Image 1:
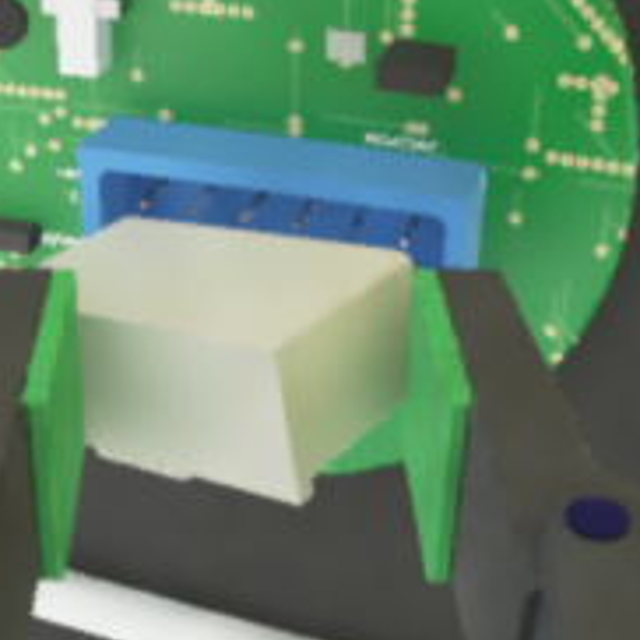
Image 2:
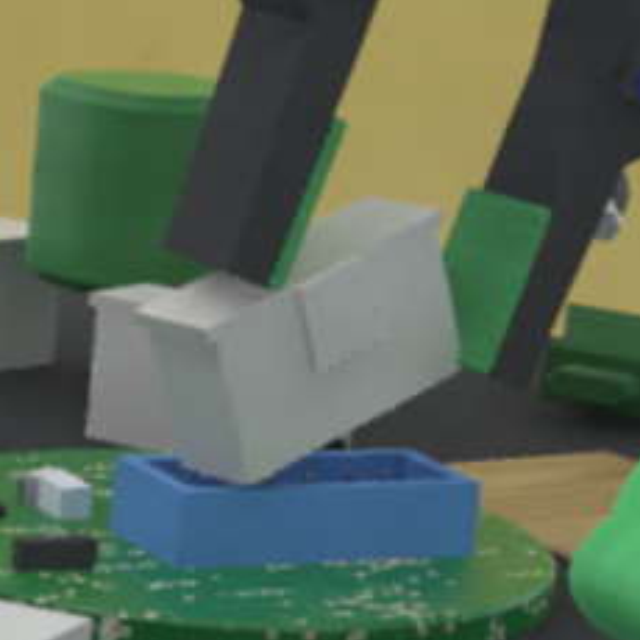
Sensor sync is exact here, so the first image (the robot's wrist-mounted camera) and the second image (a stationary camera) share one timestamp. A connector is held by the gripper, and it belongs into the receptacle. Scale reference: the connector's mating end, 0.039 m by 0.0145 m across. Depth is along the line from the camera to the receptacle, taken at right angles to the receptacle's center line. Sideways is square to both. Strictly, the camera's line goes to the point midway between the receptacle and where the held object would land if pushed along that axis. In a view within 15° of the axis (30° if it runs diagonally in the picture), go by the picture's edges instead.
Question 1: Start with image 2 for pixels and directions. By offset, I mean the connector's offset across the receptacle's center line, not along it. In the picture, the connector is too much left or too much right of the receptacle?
Too much right
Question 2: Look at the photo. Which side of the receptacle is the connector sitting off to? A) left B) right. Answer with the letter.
B
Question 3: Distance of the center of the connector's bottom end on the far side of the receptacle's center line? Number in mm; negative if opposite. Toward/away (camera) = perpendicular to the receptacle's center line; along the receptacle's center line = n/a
0
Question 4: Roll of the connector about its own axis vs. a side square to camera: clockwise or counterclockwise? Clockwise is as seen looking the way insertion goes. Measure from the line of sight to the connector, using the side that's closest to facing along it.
Counterclockwise
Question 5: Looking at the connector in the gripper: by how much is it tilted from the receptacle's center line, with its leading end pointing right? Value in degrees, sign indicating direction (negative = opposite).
17
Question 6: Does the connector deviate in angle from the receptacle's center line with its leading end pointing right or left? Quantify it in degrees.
17° right
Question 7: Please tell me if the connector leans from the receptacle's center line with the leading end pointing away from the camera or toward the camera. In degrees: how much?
12° away
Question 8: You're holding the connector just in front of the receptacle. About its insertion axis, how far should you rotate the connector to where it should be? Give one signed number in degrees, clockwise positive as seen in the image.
+12°
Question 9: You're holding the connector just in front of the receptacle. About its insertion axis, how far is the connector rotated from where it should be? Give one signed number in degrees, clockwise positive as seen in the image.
-12°
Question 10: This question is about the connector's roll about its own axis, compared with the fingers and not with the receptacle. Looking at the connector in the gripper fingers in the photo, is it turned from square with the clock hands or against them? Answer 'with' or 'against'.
against
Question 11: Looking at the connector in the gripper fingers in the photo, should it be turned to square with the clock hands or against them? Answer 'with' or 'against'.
with
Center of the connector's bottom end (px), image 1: (266, 295)
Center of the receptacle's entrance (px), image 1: (265, 252)
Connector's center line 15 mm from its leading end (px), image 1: (171, 356)
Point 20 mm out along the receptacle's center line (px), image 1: (204, 341)
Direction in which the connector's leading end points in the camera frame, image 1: [0.64, -0.44, 0.63]
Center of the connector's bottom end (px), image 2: (325, 416)
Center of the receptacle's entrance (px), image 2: (300, 469)
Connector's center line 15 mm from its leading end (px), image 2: (301, 312)
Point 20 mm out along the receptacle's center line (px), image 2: (315, 320)
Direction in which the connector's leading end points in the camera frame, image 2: [0.17, 0.91, 0.38]
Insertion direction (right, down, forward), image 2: [-0.11, 0.98, 0.17]
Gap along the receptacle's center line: 7 mm
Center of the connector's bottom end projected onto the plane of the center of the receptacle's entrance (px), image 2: (320, 471)
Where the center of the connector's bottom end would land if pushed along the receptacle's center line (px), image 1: (286, 264)
